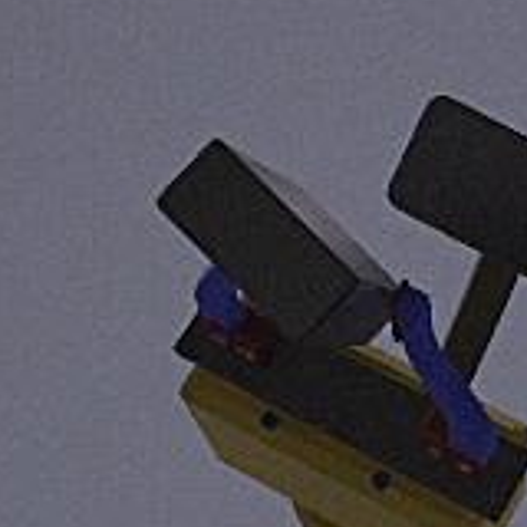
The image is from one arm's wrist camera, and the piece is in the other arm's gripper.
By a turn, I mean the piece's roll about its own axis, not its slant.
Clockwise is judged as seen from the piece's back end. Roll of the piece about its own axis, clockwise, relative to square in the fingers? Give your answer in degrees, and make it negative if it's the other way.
-18
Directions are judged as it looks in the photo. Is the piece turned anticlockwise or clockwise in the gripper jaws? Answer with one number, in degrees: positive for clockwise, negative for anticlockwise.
18
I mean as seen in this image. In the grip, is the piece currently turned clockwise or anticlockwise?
Clockwise
